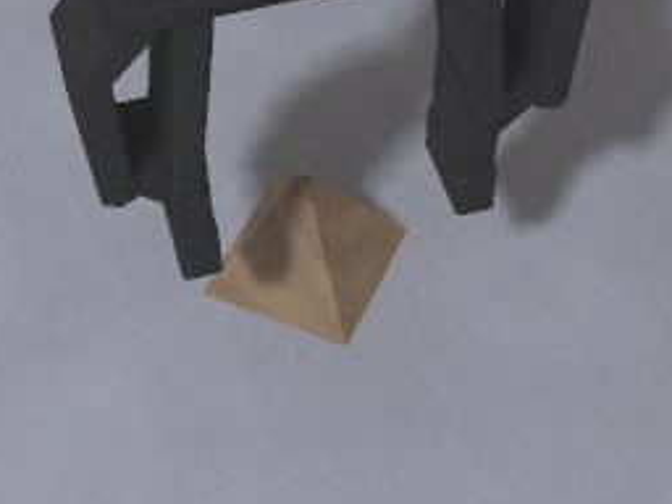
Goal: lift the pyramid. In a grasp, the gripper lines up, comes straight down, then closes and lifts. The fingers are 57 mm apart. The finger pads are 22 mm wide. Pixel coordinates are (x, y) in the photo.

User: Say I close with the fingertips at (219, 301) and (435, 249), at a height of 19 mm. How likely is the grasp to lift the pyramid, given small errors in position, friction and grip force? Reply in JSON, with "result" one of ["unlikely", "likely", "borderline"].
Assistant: {"result": "unlikely"}
